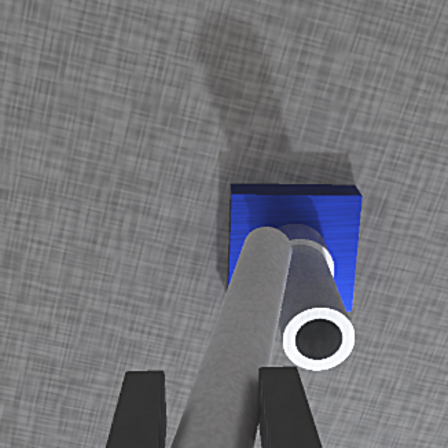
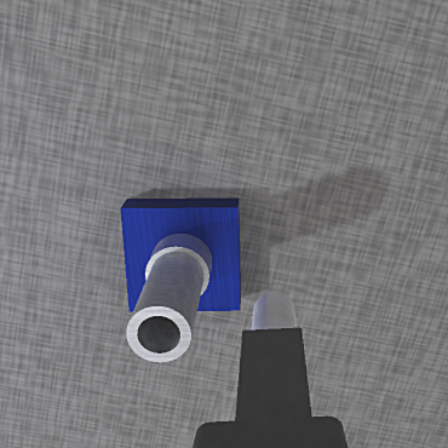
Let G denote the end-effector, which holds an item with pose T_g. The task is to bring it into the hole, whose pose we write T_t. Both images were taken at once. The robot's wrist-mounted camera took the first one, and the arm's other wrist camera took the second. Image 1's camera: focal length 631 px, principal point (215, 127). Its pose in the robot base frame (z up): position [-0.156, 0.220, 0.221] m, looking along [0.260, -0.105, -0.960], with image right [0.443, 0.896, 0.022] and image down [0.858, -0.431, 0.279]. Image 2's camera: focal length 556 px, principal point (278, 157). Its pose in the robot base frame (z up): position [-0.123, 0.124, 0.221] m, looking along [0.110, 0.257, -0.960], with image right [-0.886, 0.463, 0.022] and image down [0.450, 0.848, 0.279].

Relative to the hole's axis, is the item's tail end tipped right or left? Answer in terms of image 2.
left
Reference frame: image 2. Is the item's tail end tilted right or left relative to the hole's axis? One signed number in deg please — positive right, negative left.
-3
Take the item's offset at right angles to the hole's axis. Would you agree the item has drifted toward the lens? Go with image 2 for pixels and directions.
Yes
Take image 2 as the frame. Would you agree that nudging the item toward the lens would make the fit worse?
Yes
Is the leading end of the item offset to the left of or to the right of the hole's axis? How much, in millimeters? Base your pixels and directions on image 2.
33.4 mm right
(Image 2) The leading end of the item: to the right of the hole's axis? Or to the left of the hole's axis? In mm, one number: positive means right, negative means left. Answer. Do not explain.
33.4
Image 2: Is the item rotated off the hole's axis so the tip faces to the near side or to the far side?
far side
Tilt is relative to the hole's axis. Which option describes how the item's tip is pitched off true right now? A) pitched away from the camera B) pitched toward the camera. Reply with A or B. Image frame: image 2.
A
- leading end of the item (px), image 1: (267, 249)
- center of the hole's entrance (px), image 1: (318, 339)
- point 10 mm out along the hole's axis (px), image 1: (325, 361)
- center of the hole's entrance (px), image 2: (158, 334)
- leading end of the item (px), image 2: (274, 311)
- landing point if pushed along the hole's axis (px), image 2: (273, 283)
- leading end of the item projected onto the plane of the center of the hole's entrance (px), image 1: (261, 221)
